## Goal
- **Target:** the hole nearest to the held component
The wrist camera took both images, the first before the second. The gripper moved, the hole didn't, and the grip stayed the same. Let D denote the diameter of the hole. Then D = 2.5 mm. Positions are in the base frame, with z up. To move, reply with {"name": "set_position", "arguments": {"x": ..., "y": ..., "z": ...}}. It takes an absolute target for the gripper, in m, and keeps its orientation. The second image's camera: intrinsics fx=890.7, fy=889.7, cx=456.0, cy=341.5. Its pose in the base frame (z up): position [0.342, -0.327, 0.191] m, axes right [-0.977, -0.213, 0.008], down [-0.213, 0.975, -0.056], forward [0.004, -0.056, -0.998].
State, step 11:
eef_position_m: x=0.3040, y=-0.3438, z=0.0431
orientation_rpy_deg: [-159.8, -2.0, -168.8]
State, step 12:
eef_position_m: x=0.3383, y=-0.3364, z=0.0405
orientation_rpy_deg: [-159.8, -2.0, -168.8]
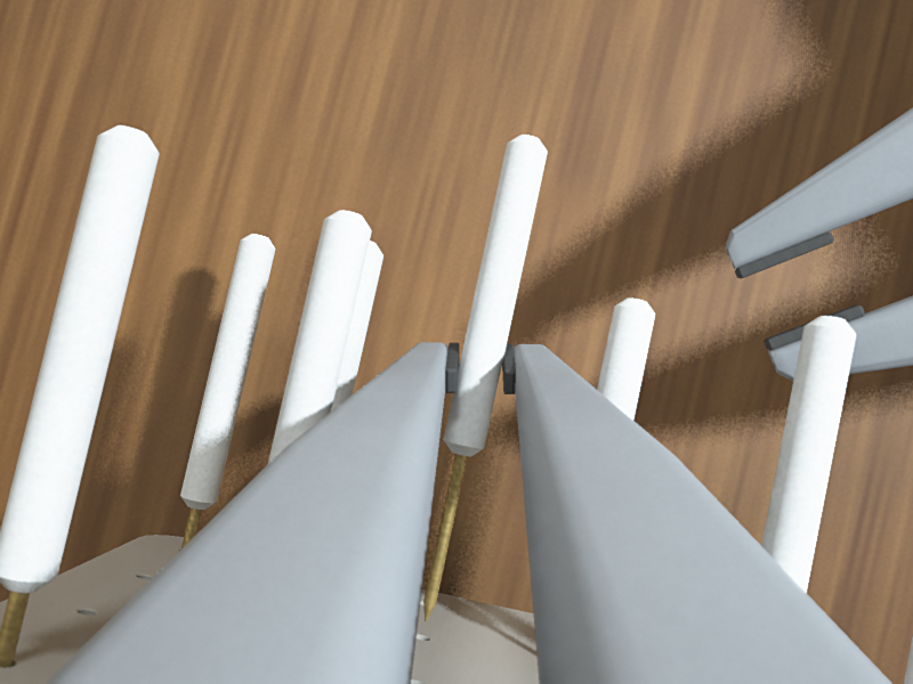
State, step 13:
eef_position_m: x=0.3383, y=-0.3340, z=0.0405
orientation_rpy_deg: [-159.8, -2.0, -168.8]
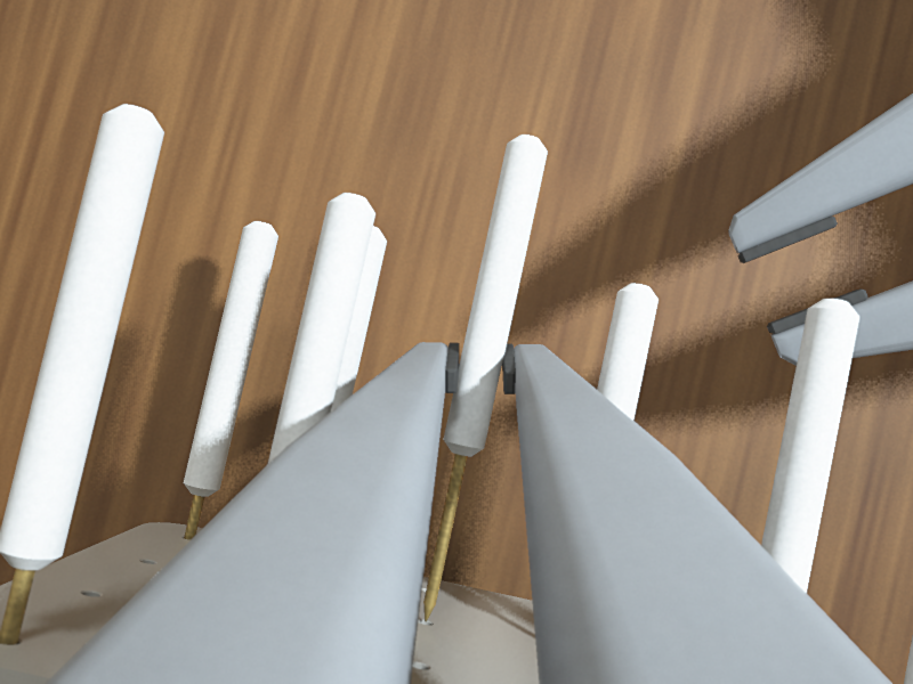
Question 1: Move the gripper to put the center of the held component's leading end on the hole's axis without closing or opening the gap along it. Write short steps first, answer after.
Now at x=0.3383, y=-0.3340, z=0.0405
Move by x=0.0001, y=0.0000, z=-0.0001
x: 0.3383 + 0.0001 = 0.3384
y: -0.3340 + 0.0000 = -0.3340
z: 0.0405 - 0.0001 = 0.0404
=> {"name": "set_position", "arguments": {"x": 0.3384, "y": -0.3340, "z": 0.0404}}

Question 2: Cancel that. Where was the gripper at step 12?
x=0.3383, y=-0.3364, z=0.0405
